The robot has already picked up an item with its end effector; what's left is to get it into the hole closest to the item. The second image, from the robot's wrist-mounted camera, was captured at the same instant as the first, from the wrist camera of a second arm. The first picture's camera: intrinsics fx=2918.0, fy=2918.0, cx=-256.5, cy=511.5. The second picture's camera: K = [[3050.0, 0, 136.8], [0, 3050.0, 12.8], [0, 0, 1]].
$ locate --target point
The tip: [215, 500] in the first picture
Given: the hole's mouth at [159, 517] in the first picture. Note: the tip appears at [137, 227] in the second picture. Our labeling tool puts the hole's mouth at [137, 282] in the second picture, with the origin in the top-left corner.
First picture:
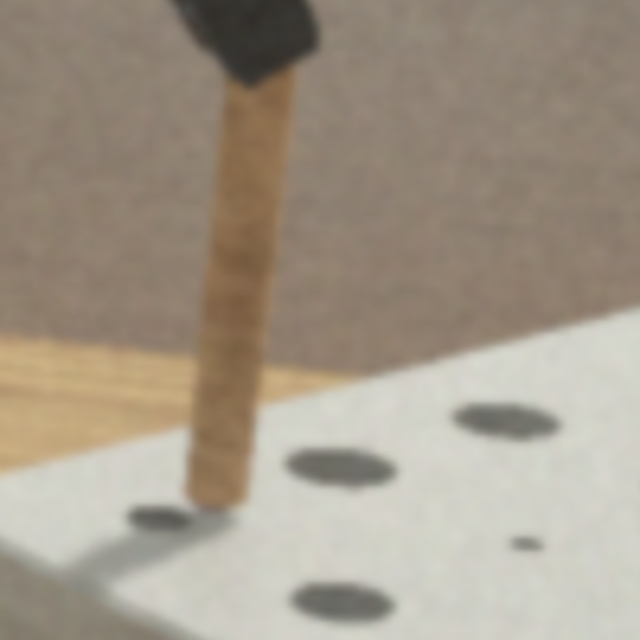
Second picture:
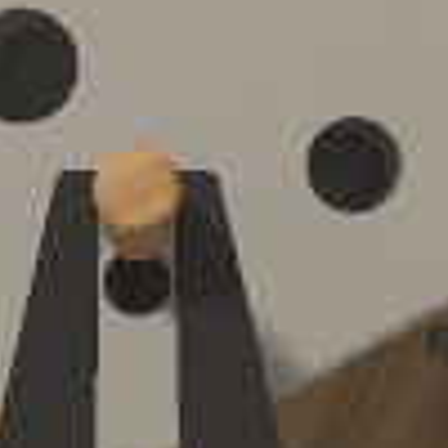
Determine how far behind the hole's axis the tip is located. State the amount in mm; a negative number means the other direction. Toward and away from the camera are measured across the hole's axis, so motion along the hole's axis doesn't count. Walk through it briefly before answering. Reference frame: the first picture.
Tip at [215, 500], hole at [159, 517]
Gap along the axis ≈ 1.1 mm
Pushed straight in, it lands at [214, 515]
Its miss has a component of 5.4 px away from the viewer
Scale that way ≈ 5.65 px/mm
Offset = 5.4 / 5.65 = 1.0 mm
Answer: 1.0
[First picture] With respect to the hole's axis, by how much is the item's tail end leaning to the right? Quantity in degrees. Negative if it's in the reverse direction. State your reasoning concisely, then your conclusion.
Tip at [215, 500]
20 mm back along its center line: [247, 208]
If it were straight, that would be at [236, 205]
The difference has a component of 10.5 px to the right
At about 16.08 px/mm, that's 10.5 / 16.08 = 0.7 mm
Its tail end leans asin(0.7 / 20) = 2° that way, so its tip points to the left
Answer: 2
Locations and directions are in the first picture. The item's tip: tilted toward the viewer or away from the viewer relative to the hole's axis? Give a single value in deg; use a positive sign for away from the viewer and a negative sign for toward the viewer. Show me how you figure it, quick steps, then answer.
Tip at [215, 500]
20 mm back along its center line: [247, 208]
If it were straight, that would be at [236, 205]
The difference has a component of 1.6 px toward the viewer
At about 4.35 px/mm, that's 1.6 / 4.35 = 0.4 mm
Its tail end leans asin(0.4 / 20) = 1° that way, so its tip points away from the viewer
Answer: 1
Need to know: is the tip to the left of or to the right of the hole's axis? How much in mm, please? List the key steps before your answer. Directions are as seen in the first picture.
Tip at [215, 500], hole at [159, 517]
Gap along the axis ≈ 1.1 mm
Pushed straight in, it lands at [214, 515]
Its miss has a component of 54.5 px to the right
Scale that way ≈ 15.38 px/mm
Offset = 54.5 / 15.38 = 3.5 mm
Answer: Right, 3.5 mm
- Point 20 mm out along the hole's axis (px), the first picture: [178, 224]
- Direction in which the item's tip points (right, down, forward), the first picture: [-0.03, 0.92, 0.40]
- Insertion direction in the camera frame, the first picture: [-0.01, 0.93, 0.38]
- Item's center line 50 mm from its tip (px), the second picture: [137, 192]
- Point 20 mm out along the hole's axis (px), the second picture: [128, 285]
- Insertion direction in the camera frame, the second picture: [0.03, 0.08, 1.00]
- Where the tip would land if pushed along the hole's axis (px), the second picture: [137, 227]
